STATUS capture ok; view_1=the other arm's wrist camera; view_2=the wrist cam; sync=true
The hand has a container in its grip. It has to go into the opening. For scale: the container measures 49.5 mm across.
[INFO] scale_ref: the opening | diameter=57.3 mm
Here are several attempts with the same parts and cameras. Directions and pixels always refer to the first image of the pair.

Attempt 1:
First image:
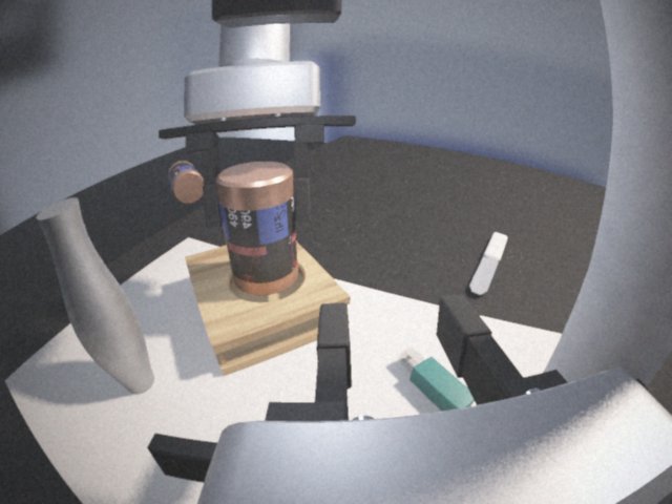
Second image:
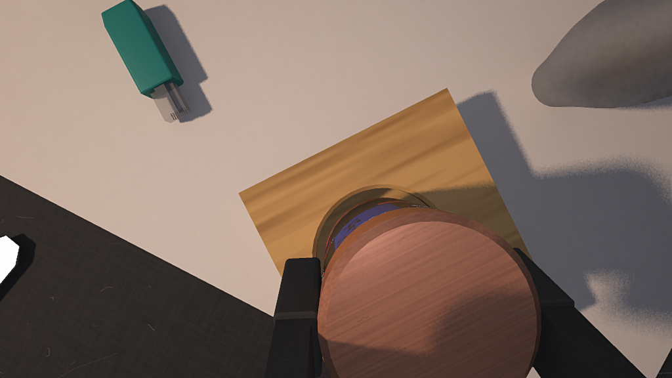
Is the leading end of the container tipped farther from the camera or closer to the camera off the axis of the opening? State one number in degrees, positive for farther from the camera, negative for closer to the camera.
0
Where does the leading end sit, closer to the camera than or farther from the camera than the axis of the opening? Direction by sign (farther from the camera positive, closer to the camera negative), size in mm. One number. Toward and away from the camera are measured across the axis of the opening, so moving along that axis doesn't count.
0.0
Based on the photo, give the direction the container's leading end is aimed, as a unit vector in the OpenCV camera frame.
[-0.02, 0.85, 0.52]

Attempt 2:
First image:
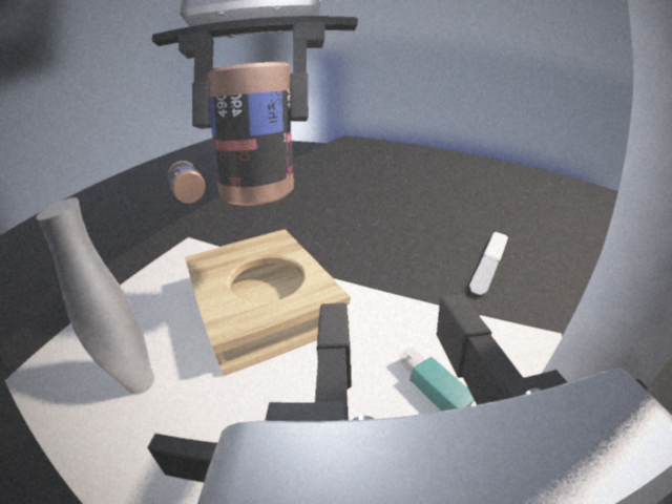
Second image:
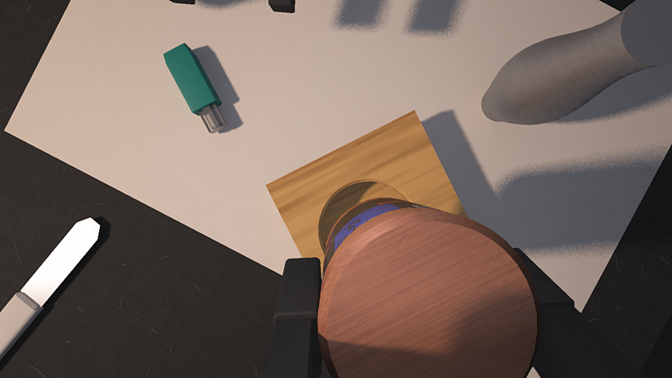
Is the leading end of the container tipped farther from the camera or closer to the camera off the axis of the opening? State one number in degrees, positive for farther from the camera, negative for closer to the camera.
0
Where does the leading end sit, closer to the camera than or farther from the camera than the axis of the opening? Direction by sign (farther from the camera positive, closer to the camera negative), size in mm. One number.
2.7
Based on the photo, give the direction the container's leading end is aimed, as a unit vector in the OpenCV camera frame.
[-0.02, 0.85, 0.52]

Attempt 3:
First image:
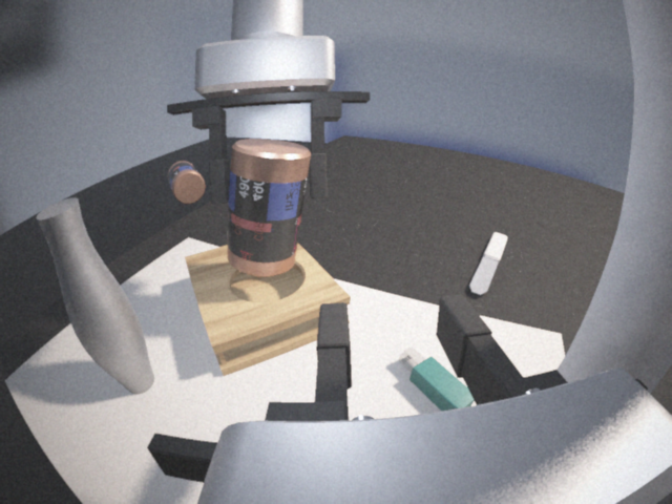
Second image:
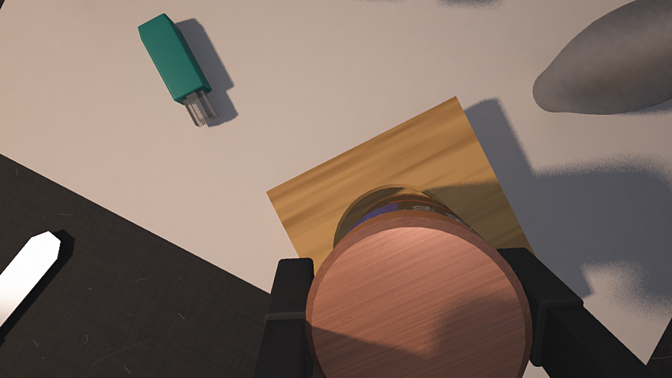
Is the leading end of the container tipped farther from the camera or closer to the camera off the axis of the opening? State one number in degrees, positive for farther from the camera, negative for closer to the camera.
0
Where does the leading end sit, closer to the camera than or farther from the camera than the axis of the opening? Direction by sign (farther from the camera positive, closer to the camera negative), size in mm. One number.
-1.4
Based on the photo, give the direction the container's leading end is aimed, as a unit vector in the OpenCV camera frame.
[-0.18, 0.87, 0.47]

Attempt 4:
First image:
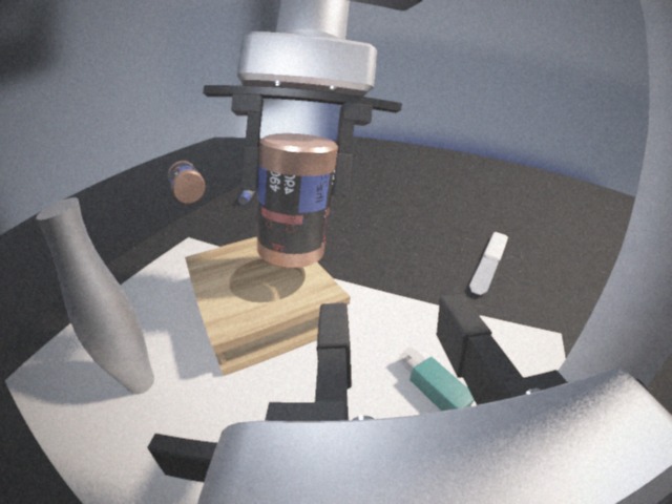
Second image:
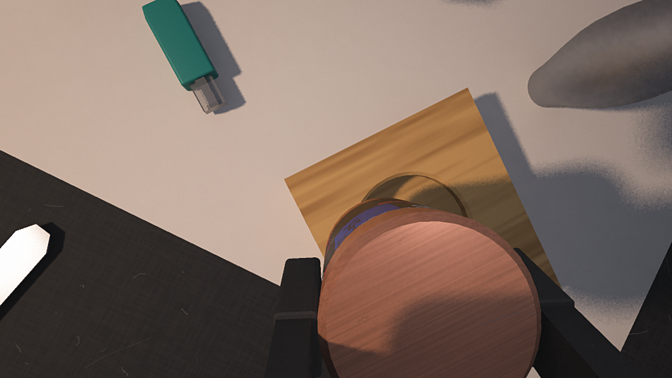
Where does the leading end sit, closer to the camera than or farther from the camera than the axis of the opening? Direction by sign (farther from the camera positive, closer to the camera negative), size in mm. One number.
3.3
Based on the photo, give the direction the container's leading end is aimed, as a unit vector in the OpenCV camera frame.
[-0.14, 0.86, 0.50]

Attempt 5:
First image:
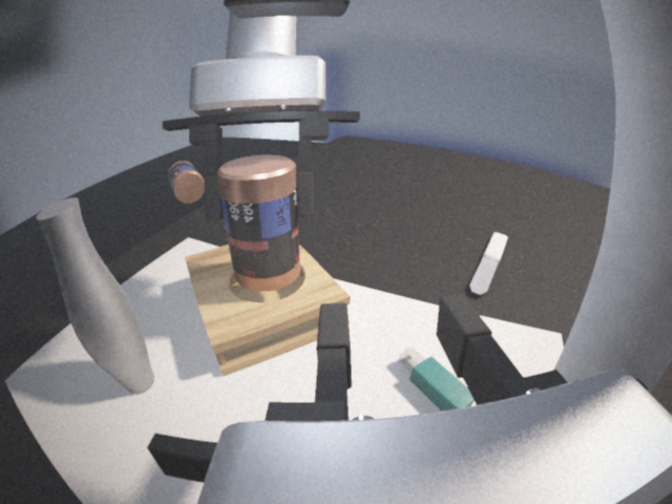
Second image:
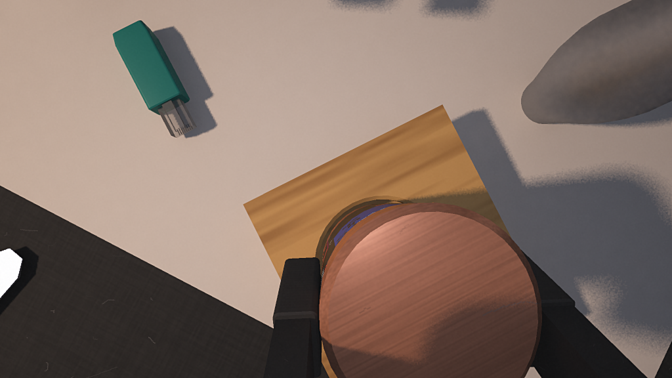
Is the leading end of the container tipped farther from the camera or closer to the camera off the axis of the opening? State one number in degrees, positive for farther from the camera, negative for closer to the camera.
0
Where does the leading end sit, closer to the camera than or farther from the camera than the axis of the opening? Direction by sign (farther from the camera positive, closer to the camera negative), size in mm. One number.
-2.4
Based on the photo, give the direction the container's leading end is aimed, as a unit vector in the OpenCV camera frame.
[-0.02, 0.85, 0.52]

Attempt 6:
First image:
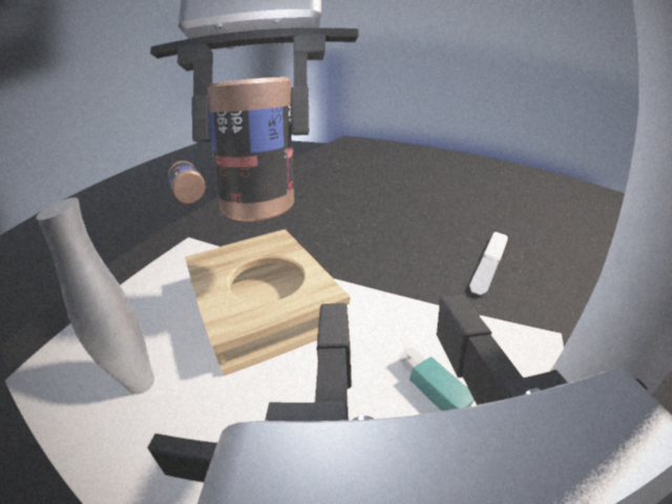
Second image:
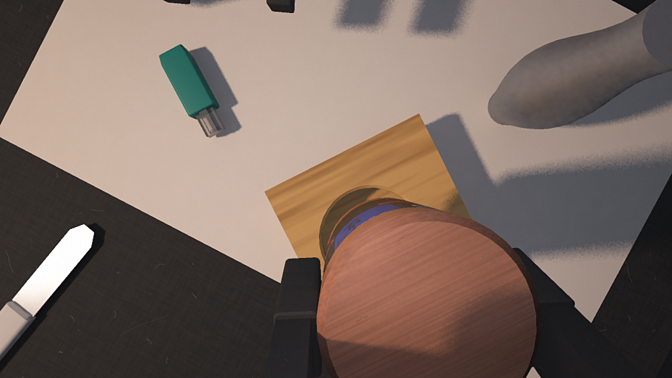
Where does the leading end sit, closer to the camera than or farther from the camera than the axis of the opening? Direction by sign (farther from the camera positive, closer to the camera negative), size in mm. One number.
-0.7
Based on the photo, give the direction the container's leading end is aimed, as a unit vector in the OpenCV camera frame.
[-0.02, 0.85, 0.52]
